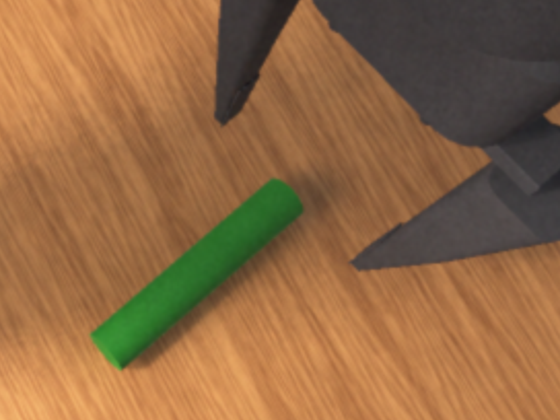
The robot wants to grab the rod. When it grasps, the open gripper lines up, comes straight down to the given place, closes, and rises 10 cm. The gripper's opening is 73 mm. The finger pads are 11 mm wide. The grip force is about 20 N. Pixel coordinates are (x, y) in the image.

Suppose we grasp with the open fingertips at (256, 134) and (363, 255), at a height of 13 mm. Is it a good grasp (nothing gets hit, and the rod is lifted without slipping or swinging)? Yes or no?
No
